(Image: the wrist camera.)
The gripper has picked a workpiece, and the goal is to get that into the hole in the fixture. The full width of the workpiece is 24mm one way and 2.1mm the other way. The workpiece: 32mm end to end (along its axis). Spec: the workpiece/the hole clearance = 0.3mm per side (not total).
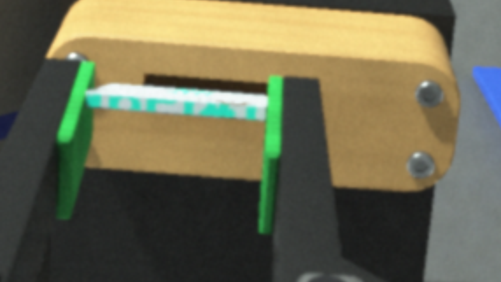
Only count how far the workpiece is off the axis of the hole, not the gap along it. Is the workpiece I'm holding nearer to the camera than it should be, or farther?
It's nearer than it should be.

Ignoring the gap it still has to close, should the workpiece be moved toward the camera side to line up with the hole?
No

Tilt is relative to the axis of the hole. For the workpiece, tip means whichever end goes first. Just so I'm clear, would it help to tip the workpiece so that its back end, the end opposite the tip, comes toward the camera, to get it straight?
No

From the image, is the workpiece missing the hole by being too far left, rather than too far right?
Yes

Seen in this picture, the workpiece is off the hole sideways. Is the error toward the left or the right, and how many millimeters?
Toward the left, 4.4 mm
